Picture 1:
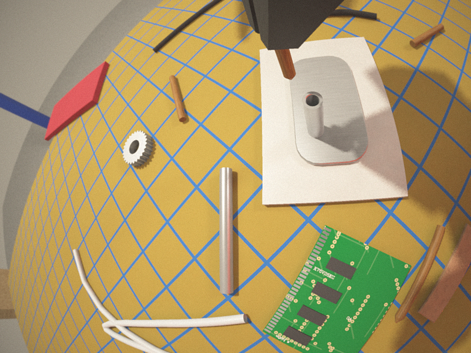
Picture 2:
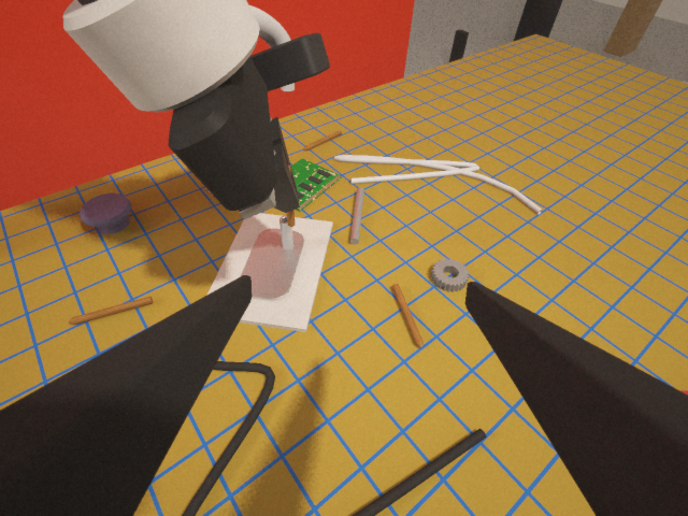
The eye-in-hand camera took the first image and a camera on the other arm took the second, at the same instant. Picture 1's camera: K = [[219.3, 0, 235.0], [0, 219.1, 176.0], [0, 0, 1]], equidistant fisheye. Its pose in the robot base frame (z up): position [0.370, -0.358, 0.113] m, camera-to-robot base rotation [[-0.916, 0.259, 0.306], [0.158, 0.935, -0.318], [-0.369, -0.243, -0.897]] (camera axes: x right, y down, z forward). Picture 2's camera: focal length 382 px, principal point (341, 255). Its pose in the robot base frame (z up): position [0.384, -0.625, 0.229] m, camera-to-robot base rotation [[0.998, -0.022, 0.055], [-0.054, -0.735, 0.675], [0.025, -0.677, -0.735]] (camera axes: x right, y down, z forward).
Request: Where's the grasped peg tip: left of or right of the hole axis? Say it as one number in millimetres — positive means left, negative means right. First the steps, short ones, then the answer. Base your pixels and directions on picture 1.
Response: Tip at (290, 79), hole at (312, 100)
Gap along the axis ≈ 3.1 mm
Pushed straight in, it lands at (292, 83)
Its miss has a component of 16.8 px left
Scale that way ≈ 2.3 px/mm
Offset = 16.8 / 2.3 = 7.3 mm
So: 7.3
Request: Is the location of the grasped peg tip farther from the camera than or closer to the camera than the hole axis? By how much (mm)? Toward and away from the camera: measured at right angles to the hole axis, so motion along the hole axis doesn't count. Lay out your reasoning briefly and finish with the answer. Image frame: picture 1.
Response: Picture 1: tip at (290, 79), hole at (312, 100)
Picture 2: tip at (291, 227), hole at (285, 219)
Let g be the gap along the axis, d the offset away from picture 1's camera, and s the offset to the right in picture 1
s ≈ -7.3 mm
In picture 1 it looks 10.1 mm out along the axis: 0.55 g + 0.83 d + 0.06 s = 10.1
In picture 2 it looks -5.8 mm out along the axis: 0.75 g - 0.64 d + 0.18 s = -5.8
Solving: g = 3.1 mm, d = 10.6 mm
So: 10.6 mm farther
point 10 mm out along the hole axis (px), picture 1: (310, 85)
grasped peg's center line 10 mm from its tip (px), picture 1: (286, 63)
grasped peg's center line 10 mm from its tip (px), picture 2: (290, 217)
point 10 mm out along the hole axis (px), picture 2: (284, 209)
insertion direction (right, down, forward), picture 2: [-0.03, 0.68, 0.74]
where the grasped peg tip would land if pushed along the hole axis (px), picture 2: (292, 230)
